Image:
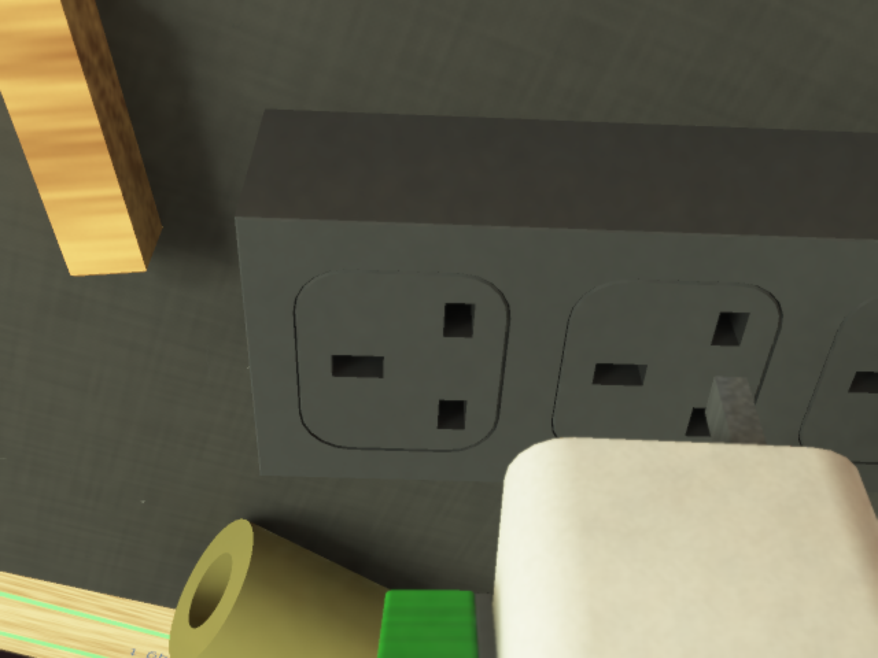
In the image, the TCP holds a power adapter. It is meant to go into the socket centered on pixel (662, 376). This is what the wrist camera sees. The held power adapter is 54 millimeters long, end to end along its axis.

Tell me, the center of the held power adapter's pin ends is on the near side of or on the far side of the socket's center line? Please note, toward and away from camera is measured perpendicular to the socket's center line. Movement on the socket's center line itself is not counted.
near side
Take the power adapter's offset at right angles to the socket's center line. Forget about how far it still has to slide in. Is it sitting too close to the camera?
Yes
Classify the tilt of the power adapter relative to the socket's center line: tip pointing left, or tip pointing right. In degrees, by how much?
2° right
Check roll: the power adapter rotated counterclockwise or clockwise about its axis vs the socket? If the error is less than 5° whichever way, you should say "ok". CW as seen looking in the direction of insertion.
ok
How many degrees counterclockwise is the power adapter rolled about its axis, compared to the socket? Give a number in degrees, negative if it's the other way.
1
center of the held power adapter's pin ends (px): [637, 449]
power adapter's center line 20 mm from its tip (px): [657, 570]
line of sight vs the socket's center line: 44°
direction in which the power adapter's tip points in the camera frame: [0.03, -0.63, 0.77]
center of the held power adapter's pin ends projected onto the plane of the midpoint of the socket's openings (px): [602, 287]
